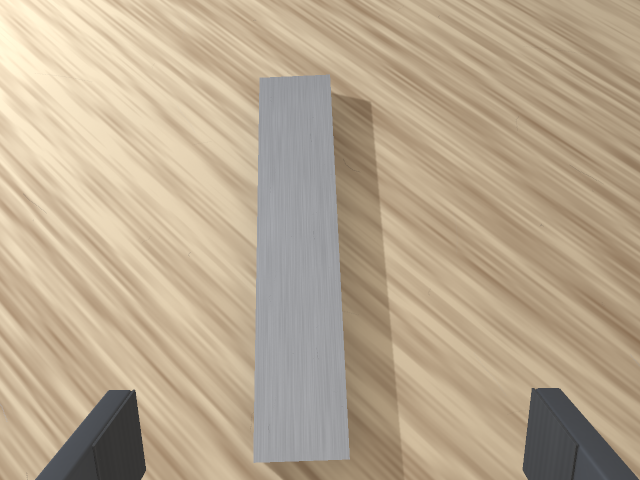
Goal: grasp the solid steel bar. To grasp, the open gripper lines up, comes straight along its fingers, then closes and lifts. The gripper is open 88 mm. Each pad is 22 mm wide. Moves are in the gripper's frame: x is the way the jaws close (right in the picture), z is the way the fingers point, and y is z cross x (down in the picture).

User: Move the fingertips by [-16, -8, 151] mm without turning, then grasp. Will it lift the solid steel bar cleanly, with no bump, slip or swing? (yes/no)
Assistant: yes

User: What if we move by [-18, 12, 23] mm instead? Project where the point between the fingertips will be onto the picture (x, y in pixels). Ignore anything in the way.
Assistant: [270, 412]
